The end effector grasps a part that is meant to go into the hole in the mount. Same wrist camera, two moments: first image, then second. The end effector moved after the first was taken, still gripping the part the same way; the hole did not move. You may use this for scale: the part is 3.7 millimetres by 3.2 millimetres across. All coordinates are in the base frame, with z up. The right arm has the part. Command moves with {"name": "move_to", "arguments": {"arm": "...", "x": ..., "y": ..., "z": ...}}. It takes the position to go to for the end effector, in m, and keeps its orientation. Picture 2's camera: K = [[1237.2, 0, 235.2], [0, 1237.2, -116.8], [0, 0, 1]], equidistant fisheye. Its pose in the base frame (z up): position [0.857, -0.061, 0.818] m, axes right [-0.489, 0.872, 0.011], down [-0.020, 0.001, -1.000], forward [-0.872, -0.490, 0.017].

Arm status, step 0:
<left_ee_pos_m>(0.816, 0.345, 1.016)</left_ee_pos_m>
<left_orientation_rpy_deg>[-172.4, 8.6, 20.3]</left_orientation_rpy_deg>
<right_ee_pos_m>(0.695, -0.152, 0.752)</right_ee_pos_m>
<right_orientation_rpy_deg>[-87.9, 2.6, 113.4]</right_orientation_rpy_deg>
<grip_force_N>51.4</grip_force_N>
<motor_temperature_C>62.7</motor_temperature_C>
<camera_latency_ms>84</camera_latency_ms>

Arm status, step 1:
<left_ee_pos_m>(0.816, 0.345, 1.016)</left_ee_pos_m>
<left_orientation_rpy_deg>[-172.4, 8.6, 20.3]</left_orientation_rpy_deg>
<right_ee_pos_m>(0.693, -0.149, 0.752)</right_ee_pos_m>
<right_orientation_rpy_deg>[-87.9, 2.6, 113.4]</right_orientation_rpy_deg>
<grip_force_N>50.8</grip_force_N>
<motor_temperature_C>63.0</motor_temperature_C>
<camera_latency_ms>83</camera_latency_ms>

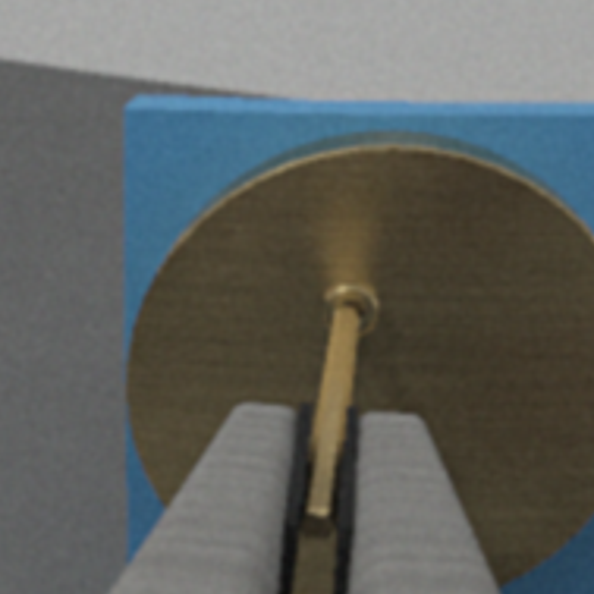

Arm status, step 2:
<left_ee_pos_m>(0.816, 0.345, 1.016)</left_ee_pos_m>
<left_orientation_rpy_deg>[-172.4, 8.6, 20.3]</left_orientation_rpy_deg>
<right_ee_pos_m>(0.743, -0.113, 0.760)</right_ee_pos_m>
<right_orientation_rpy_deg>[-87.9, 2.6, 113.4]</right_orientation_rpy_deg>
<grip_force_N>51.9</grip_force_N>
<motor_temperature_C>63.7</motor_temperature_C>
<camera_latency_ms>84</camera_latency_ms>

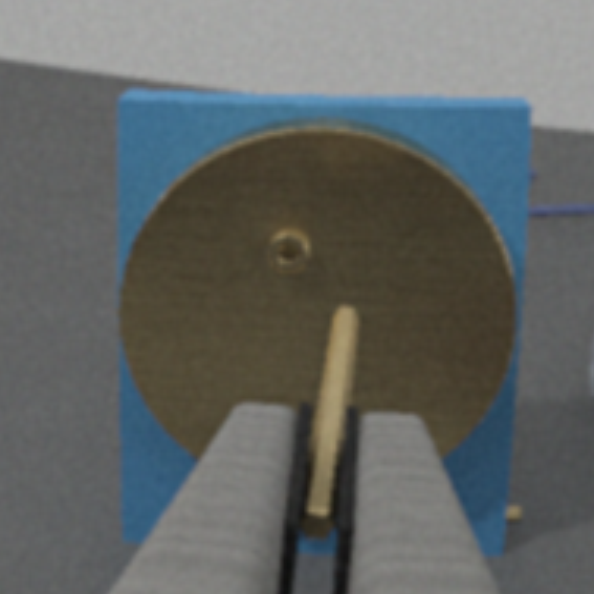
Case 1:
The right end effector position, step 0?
(0.695, -0.152, 0.752)
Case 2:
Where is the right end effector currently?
(0.743, -0.113, 0.760)
